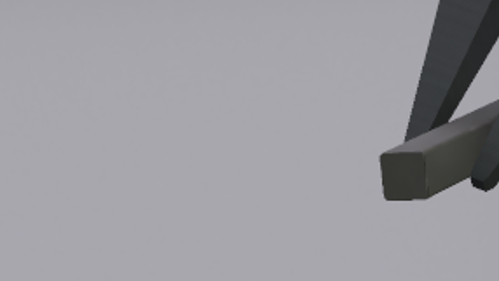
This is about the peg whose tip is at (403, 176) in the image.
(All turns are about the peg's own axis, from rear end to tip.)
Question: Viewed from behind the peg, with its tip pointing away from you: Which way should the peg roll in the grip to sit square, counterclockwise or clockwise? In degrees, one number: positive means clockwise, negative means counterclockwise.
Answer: -23
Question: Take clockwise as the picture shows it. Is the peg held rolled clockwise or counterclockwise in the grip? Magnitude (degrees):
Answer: counterclockwise, 23 degrees
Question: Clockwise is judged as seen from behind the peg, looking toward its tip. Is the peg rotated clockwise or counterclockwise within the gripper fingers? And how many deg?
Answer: clockwise, 23 degrees
